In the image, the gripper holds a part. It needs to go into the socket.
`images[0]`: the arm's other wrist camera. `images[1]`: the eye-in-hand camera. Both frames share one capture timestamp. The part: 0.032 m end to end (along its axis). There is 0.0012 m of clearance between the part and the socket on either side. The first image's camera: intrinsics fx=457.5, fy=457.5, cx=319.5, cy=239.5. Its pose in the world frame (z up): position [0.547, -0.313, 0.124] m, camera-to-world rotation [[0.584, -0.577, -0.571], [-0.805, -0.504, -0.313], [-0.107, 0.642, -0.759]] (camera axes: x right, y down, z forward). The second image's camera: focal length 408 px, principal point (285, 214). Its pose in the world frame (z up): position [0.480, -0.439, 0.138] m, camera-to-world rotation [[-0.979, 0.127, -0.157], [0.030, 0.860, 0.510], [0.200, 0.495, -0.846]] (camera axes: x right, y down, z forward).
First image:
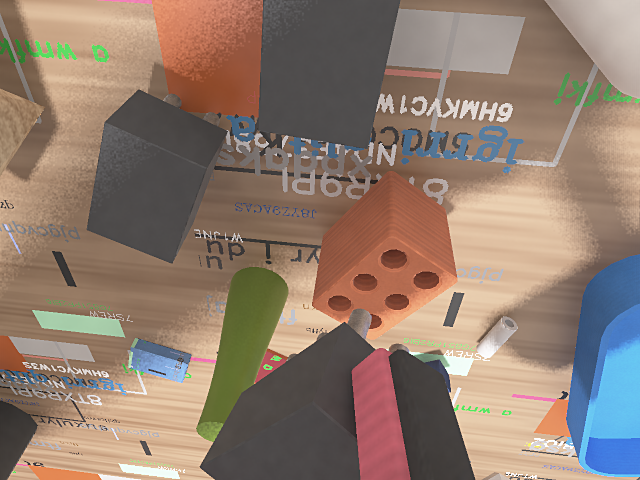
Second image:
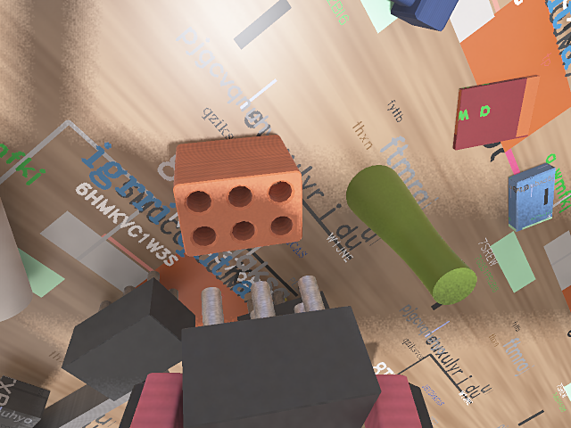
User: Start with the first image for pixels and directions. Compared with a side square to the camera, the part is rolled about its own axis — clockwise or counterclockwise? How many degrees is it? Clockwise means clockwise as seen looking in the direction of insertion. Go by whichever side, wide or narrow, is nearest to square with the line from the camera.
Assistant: 28° clockwise
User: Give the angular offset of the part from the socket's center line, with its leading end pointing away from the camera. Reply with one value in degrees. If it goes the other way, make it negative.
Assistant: 9
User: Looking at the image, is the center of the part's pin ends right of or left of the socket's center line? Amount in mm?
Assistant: 9 mm left
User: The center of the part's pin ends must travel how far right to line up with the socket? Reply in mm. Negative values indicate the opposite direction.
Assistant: 9
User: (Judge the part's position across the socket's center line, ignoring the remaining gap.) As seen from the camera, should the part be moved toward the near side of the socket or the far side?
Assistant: far
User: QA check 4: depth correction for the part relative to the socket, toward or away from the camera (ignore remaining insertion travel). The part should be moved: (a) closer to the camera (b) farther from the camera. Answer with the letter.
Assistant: b
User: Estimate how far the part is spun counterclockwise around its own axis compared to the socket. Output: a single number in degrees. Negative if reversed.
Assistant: -3
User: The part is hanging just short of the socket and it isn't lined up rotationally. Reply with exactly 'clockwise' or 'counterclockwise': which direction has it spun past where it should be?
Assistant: clockwise
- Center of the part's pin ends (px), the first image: (345, 356)
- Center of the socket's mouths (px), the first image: (381, 294)
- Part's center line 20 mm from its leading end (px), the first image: (320, 425)
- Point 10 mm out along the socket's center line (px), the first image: (381, 321)
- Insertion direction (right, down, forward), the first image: [0.11, -0.64, 0.76]
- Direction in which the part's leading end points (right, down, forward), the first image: [0.30, -0.49, 0.82]
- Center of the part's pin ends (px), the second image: (259, 300)
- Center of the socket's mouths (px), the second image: (242, 215)
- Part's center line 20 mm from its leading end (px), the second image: (272, 375)
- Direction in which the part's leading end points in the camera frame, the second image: [-0.19, -0.69, 0.69]
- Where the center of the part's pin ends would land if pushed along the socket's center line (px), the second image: (247, 243)
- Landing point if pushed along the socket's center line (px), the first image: (351, 278)
